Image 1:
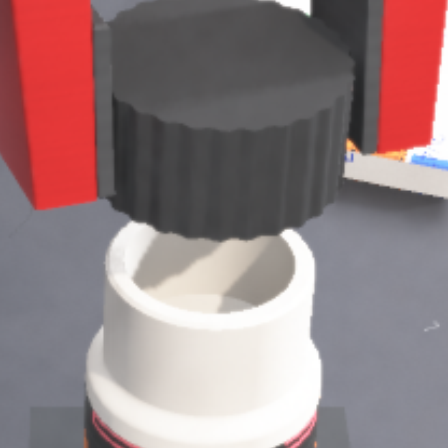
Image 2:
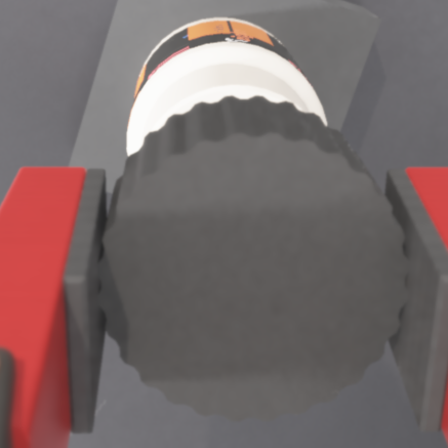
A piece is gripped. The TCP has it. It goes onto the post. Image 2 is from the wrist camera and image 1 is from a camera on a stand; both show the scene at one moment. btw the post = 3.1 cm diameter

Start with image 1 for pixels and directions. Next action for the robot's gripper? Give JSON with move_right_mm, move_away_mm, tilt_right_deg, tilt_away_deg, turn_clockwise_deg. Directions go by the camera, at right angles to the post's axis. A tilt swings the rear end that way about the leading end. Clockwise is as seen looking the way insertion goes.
{"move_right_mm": 0.0, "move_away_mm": 0.0, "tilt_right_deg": 0, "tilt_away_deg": 0, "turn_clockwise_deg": 0}
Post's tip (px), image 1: (210, 260)
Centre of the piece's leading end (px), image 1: (216, 165)
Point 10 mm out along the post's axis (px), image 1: (213, 204)
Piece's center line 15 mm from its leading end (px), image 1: (221, 75)
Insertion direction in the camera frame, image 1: [-0.08, 0.80, 0.59]
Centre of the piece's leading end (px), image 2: (242, 224)
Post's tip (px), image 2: (235, 182)
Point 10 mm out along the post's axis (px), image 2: (239, 205)
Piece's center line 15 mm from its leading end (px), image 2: (251, 272)
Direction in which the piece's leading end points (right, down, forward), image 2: [-0.02, -0.23, 0.97]
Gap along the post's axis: 16.9 mm
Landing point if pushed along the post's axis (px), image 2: (235, 182)
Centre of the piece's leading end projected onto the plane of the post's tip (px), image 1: (210, 260)
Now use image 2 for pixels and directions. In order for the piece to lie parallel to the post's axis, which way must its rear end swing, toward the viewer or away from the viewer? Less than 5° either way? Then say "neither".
neither
